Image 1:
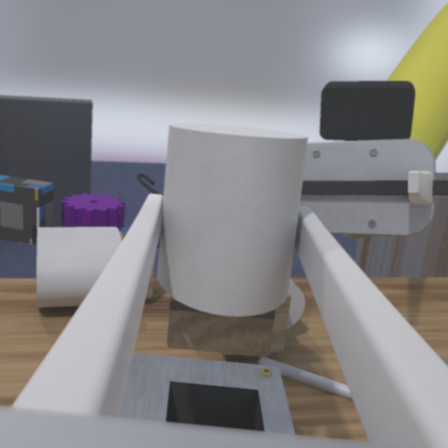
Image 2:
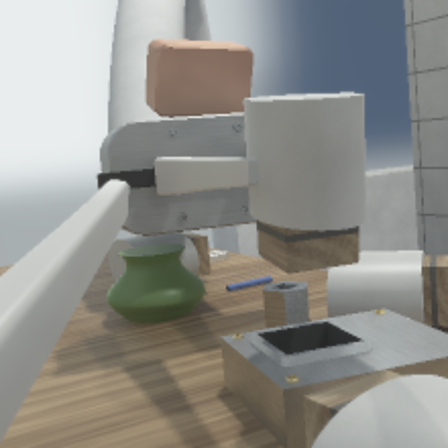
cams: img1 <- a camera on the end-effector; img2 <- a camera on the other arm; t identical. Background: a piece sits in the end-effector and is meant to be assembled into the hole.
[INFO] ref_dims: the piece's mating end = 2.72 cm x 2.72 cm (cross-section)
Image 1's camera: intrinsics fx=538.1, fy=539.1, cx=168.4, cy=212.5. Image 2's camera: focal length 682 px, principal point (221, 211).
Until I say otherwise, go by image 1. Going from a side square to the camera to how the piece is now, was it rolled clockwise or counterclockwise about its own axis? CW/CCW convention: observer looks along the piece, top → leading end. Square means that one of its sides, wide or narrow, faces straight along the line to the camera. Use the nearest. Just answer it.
counterclockwise

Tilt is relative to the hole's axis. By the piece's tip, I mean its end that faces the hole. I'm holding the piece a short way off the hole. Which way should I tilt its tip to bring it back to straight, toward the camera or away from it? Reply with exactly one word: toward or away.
away

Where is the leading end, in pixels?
(216, 332)

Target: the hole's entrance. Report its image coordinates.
(214, 413)

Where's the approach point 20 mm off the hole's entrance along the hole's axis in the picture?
(220, 356)

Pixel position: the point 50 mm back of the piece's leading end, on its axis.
(233, 159)

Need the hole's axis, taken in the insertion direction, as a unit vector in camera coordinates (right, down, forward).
[-0.07, 0.96, 0.29]

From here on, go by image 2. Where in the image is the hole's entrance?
(308, 337)

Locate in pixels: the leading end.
(307, 259)

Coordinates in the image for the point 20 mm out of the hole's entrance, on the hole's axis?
(304, 282)

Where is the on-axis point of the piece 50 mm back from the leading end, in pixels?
(301, 120)

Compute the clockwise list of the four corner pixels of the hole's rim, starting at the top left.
(256, 333), (327, 321), (364, 340), (286, 355)

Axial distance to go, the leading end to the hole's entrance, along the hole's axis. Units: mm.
28 mm

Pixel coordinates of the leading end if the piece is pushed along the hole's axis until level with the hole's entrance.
(312, 335)

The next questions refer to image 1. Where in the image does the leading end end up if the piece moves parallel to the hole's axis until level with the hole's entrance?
(207, 414)

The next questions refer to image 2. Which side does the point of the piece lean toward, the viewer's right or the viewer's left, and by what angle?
The viewer's left, 2°

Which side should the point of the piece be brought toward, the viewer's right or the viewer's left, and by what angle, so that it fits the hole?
The viewer's right, 2°

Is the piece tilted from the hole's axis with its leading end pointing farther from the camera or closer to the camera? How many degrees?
farther, 5°

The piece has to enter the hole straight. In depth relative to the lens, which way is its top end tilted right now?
Toward the lens
